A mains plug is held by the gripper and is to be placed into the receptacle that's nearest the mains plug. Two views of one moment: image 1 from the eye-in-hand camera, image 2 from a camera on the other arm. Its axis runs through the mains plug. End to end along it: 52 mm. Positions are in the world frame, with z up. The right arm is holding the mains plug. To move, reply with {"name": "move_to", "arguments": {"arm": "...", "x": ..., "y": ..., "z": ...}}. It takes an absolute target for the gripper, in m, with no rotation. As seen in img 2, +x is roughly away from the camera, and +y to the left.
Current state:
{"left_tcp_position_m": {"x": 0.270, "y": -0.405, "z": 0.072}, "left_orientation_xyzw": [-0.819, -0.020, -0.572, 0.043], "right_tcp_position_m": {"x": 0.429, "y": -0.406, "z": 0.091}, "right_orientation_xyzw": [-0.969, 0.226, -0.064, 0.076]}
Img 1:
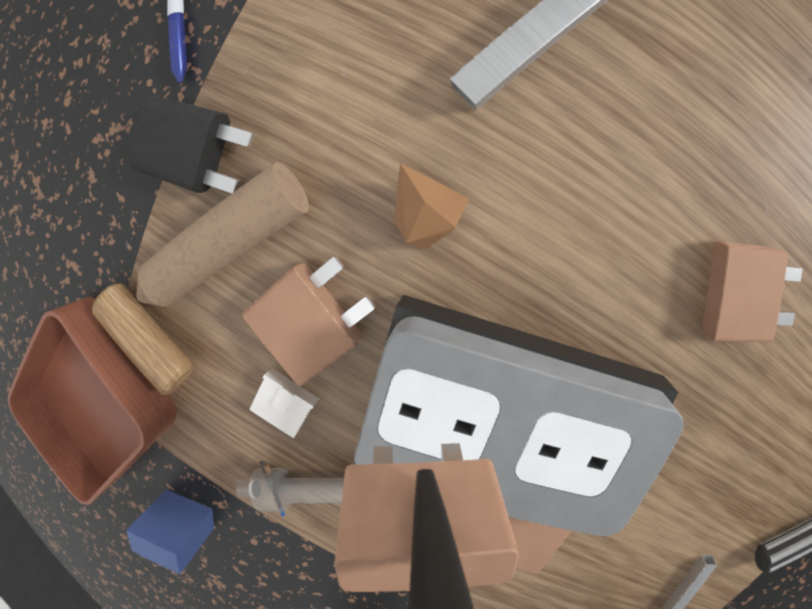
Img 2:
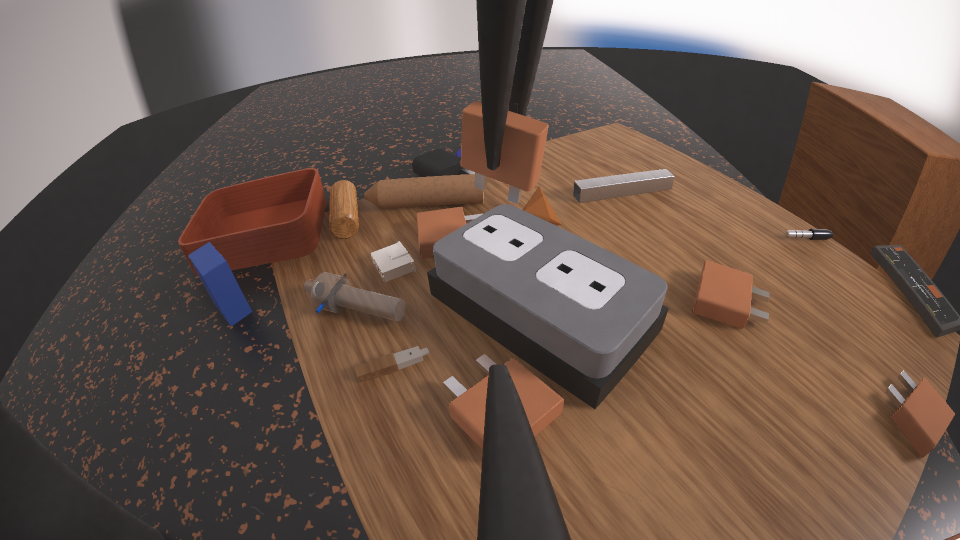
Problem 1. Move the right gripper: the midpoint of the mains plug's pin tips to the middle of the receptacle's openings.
{"name": "move_to", "arguments": {"arm": "right", "x": 0.424, "y": -0.409, "z": 0.065}}
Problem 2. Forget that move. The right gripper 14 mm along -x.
{"name": "move_to", "arguments": {"arm": "right", "x": 0.415, "y": -0.406, "z": 0.091}}
